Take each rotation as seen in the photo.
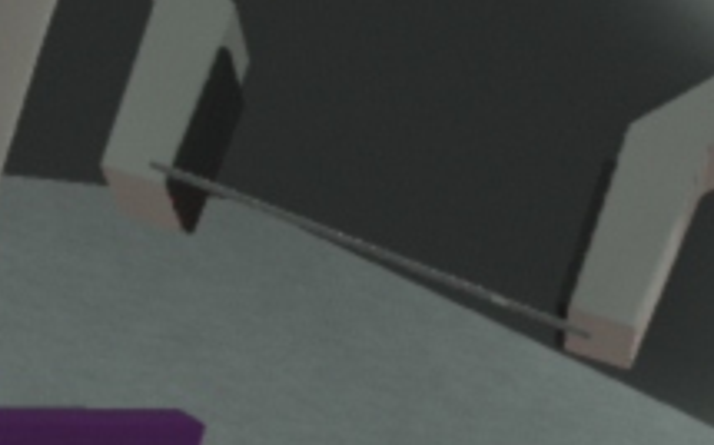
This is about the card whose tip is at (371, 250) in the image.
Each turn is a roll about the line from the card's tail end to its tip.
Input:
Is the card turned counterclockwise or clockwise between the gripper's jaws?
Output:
Clockwise
